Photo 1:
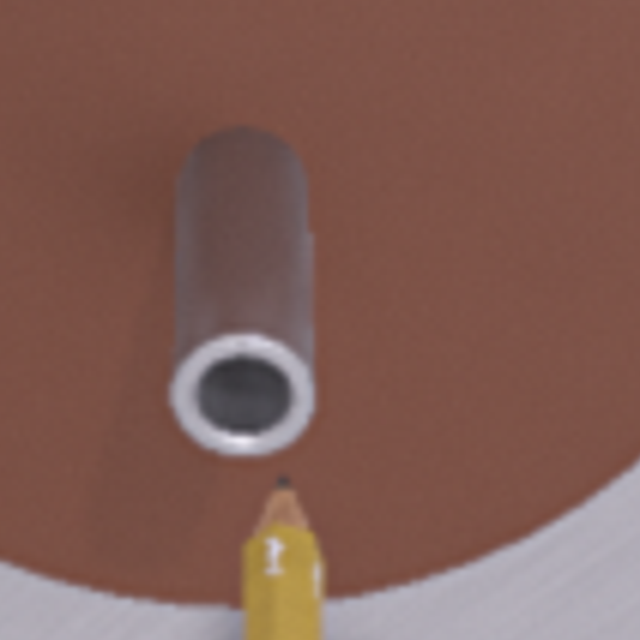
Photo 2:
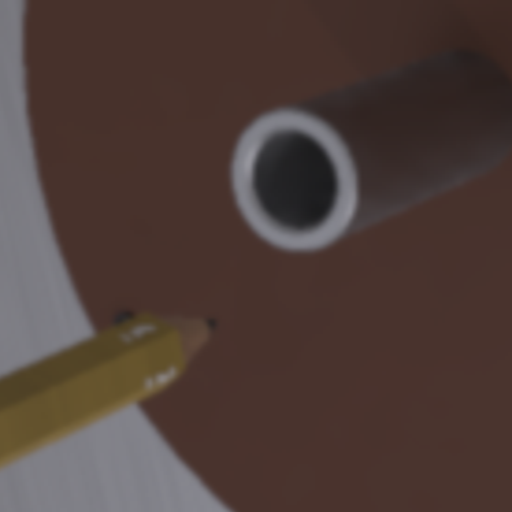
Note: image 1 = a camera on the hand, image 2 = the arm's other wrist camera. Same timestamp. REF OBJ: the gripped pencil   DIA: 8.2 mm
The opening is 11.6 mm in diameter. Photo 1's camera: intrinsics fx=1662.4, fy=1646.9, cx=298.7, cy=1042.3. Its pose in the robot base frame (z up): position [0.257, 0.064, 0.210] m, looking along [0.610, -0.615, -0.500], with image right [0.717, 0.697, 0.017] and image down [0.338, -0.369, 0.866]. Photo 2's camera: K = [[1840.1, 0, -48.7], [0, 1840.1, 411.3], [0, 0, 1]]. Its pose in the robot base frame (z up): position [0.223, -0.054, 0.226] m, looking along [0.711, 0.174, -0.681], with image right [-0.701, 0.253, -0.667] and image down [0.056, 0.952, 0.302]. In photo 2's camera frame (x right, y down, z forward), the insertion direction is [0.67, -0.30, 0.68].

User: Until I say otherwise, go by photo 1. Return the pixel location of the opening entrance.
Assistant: (243, 400)
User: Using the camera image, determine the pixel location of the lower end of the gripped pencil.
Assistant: (283, 479)
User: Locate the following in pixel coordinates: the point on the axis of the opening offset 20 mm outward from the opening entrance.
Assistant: (243, 519)
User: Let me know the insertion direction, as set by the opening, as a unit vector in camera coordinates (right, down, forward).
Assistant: [-0.02, -0.87, 0.50]
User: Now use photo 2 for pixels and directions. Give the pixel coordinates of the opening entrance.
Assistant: (291, 181)
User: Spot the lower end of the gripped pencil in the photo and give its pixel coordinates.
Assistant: (214, 322)
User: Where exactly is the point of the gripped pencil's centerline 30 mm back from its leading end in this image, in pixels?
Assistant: (36, 405)
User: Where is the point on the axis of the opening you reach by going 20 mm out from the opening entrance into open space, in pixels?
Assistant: (191, 221)
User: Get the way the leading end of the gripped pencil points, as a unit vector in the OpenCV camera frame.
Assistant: [0.66, -0.30, 0.69]
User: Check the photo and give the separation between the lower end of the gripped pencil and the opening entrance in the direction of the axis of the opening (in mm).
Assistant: 25.2 mm
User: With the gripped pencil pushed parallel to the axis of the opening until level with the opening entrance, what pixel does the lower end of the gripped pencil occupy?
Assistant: (338, 264)
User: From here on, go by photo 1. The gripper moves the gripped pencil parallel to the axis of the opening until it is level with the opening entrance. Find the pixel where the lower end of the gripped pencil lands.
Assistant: (280, 325)
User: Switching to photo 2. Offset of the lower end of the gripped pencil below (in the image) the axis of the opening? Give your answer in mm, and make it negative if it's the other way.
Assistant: 11.0
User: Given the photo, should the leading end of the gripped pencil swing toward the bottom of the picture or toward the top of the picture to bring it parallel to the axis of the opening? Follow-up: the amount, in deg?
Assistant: up, 0.1 deg
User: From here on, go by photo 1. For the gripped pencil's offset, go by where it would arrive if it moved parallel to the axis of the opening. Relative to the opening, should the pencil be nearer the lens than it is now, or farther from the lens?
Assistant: Farther
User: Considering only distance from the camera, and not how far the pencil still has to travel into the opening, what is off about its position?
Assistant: It is too close to the camera
